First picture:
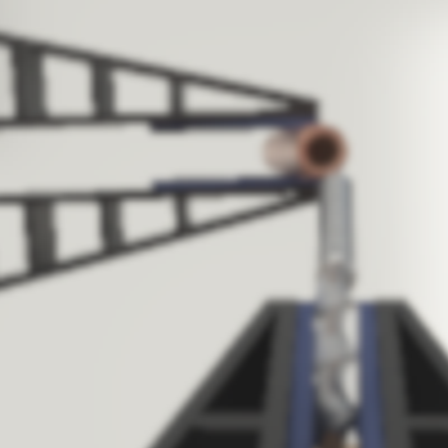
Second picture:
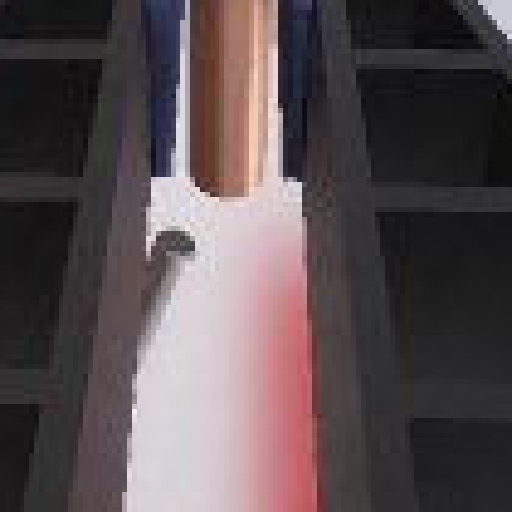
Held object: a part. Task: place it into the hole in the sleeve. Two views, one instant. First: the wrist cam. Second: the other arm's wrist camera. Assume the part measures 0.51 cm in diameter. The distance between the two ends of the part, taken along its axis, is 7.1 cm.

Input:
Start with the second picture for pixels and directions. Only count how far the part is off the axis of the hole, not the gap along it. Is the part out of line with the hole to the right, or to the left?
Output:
left
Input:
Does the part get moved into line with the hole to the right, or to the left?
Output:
right
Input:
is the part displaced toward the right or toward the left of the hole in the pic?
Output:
toward the left
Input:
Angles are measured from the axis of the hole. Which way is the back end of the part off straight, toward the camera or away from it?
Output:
Toward the camera, by 10°.
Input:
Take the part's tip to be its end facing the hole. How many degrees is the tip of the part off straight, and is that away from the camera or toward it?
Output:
10°, away from the camera
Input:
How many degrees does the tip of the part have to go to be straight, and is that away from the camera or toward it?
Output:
10°, toward the camera
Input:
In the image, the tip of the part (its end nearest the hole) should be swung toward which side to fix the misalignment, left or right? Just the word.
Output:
left
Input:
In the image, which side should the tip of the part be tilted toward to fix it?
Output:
Left
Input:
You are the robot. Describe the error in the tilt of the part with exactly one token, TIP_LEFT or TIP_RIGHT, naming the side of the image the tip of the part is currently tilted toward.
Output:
TIP_RIGHT
